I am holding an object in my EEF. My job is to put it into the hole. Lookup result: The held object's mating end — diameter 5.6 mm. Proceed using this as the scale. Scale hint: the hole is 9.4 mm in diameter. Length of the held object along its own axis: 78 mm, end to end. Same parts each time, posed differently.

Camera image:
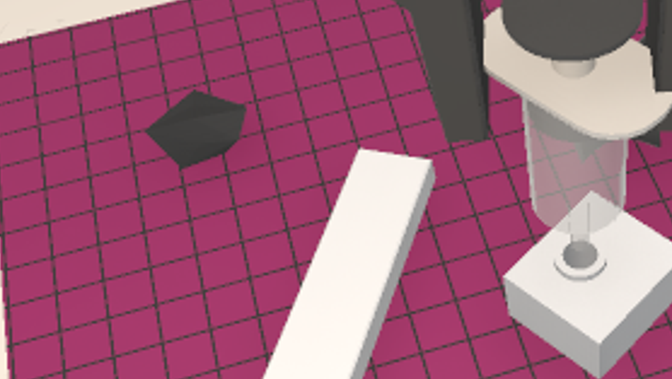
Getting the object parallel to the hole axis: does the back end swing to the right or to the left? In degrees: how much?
0°

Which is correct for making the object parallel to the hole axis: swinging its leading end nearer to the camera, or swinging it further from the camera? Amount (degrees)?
0°

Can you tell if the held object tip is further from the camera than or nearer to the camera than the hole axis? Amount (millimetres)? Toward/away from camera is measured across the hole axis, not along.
0.0 mm
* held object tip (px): [579, 244]

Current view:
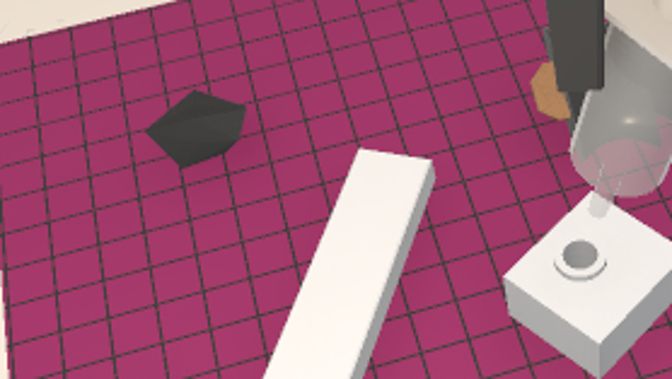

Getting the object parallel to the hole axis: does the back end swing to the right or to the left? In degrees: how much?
left, 14°

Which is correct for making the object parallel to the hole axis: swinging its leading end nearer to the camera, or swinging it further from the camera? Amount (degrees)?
further, 1°

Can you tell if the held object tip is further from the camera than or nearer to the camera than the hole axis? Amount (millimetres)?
nearer, 1.4 mm
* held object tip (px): [597, 211]

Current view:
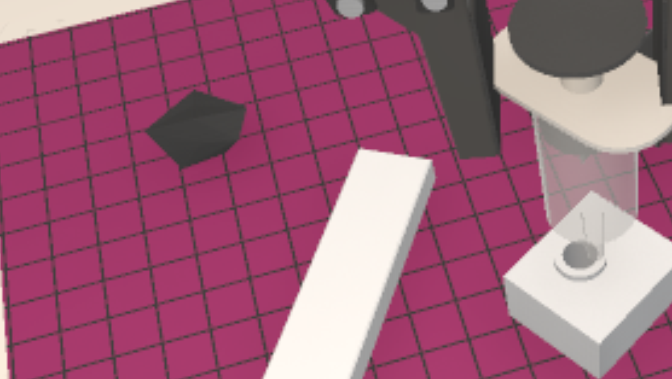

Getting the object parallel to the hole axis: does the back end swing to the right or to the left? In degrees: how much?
right, 2°

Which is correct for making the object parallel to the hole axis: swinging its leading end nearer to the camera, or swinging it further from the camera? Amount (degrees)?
0°

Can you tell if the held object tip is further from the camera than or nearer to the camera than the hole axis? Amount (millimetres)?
0.0 mm
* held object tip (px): [595, 253]

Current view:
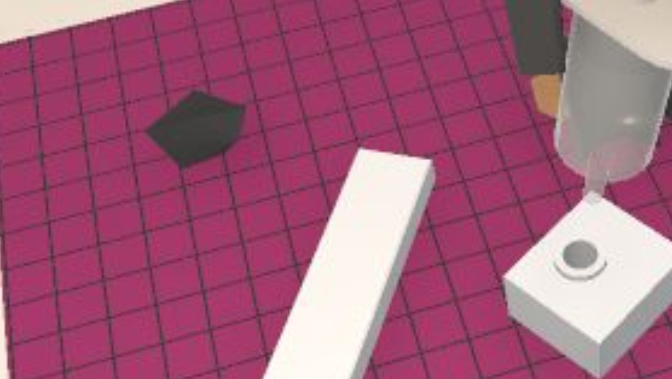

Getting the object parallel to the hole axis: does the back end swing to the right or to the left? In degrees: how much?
left, 8°

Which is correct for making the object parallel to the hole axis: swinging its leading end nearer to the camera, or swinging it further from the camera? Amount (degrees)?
further, 1°

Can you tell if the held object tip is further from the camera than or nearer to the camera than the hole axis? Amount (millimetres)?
further, 1.6 mm
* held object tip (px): [592, 197]

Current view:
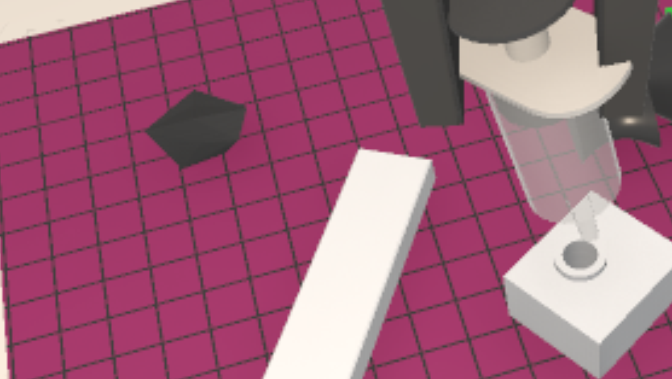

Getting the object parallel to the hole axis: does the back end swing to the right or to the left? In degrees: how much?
right, 11°

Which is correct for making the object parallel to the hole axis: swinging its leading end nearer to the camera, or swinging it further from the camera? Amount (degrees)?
further, 1°

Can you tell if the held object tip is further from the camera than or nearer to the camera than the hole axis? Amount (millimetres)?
nearer, 2.1 mm
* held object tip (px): [590, 234]
